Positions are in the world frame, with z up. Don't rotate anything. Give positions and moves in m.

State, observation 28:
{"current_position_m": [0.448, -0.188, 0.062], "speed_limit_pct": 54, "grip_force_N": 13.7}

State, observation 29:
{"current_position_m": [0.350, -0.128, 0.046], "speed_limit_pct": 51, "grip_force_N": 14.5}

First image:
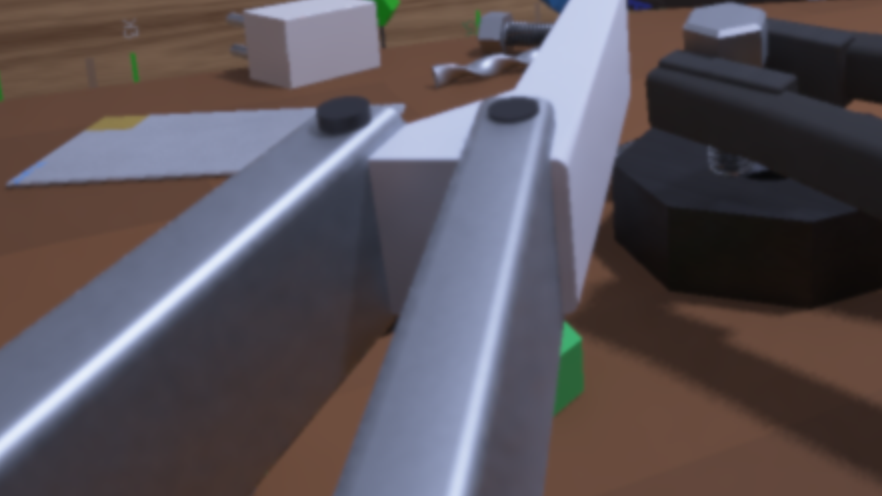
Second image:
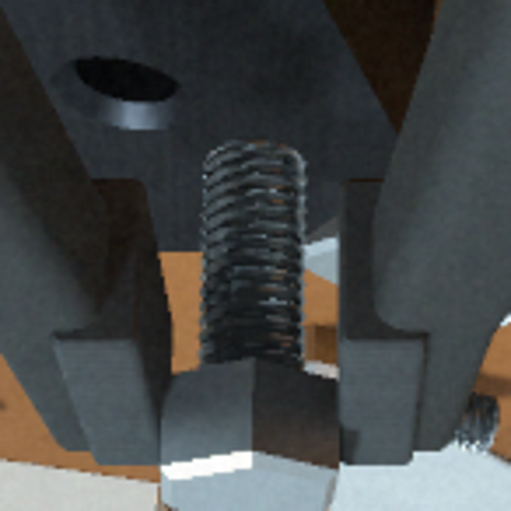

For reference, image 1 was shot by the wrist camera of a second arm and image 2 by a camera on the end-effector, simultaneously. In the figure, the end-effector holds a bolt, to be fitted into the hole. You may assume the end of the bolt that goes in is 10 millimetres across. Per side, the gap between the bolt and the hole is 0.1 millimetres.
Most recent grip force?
14.5 N
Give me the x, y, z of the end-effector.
[0.350, -0.128, 0.046]
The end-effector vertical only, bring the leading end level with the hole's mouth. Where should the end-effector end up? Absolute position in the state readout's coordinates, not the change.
[0.350, -0.128, 0.041]
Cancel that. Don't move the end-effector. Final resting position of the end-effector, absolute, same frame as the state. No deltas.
[0.350, -0.128, 0.046]
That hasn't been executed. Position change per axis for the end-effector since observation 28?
[-0.098, 0.060, -0.016]
